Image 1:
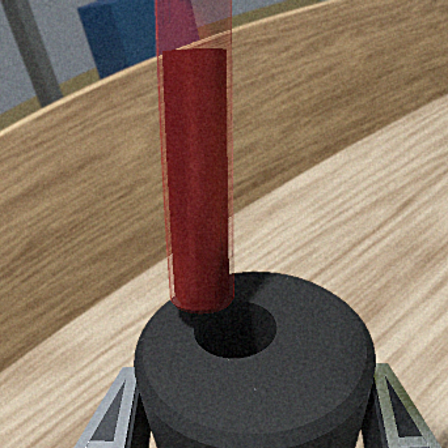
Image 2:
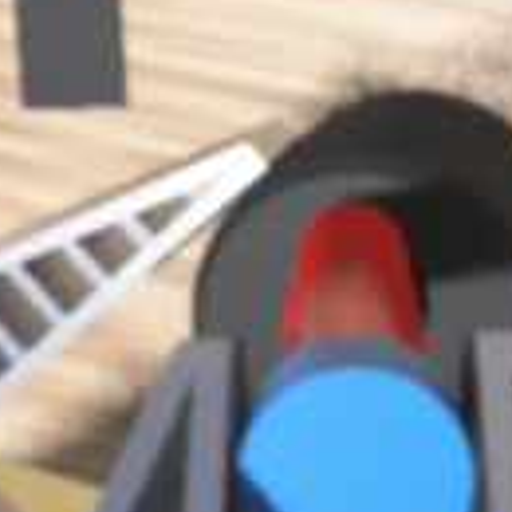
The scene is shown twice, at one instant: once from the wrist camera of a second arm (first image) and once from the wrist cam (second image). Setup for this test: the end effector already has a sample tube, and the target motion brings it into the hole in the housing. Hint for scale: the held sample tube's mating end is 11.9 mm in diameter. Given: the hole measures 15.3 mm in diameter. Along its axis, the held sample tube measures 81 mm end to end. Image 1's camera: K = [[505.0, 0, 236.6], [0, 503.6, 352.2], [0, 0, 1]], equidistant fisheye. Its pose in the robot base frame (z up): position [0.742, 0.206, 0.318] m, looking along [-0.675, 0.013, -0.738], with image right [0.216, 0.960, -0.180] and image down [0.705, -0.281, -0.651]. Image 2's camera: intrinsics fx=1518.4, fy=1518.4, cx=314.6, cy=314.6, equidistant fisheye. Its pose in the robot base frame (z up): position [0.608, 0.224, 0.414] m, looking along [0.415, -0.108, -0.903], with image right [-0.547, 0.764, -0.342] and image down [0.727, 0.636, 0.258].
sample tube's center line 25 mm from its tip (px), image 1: (197,166)
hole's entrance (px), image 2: (365,302)

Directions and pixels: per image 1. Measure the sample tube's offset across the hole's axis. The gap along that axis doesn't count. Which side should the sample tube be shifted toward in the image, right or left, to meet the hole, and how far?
Right, 5.6 mm

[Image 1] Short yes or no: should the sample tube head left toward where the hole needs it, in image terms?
No

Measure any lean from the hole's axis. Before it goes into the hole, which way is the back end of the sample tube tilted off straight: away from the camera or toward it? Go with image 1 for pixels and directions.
The back end is tilted 14.5° away from the camera.

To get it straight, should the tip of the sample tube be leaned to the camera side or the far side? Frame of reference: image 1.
Lean it 14.5° to the far side.
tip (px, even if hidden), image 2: (351,252)
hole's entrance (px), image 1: (235,327)
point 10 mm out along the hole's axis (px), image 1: (232,285)
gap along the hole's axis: 3.3 mm
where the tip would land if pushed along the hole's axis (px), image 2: (357,243)
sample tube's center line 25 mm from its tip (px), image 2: (352,297)
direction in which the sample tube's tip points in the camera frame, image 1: [0.01, 0.85, 0.53]
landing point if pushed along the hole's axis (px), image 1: (203,313)
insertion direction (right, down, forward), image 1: [0.04, 0.68, 0.73]

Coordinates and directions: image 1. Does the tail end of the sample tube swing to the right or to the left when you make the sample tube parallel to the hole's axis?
left
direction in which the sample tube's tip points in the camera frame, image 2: [0.02, -0.21, 0.98]
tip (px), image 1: (202,300)

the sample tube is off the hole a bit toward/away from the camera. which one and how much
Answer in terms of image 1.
away, 4.7 mm

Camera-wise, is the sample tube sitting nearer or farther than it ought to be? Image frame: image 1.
farther
